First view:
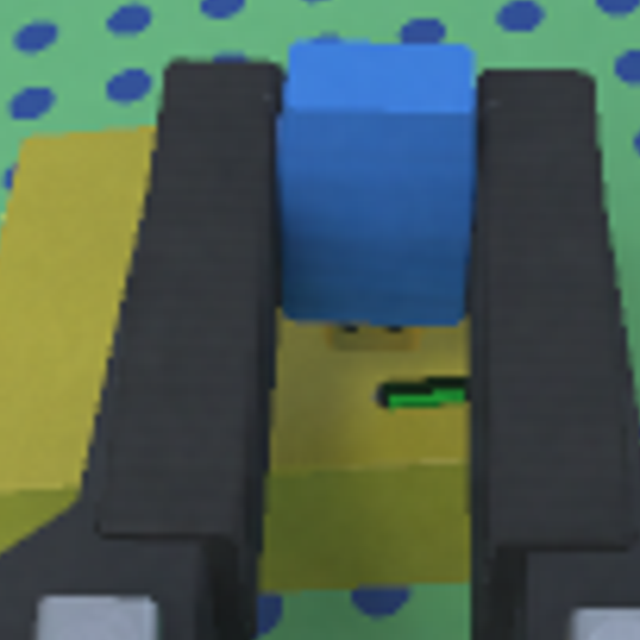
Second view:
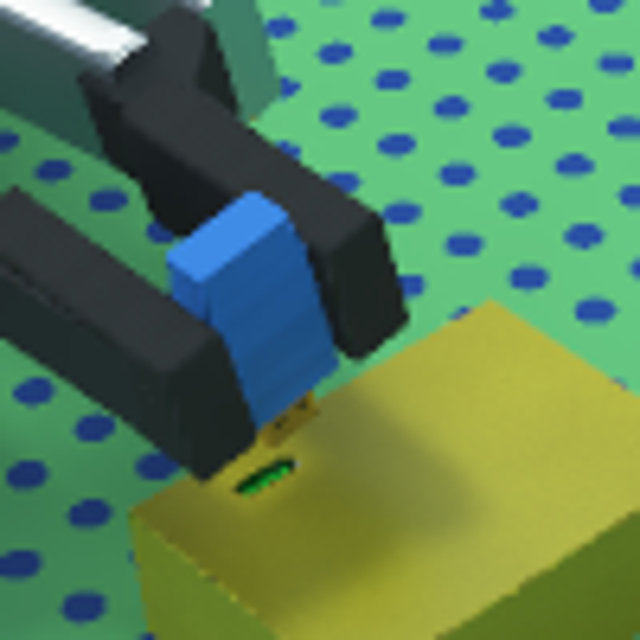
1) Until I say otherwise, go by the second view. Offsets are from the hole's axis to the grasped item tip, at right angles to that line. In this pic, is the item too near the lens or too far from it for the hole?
Too far
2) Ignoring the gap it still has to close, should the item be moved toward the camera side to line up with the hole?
Yes
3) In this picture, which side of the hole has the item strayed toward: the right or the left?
It has strayed toward the right.
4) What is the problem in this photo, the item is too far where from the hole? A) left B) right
B
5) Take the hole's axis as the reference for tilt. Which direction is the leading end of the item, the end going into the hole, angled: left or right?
right
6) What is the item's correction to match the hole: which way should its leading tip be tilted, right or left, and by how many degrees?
Left, 8 degrees
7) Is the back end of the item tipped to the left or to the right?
left
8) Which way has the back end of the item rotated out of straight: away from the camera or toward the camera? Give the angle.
Toward the camera, 5°
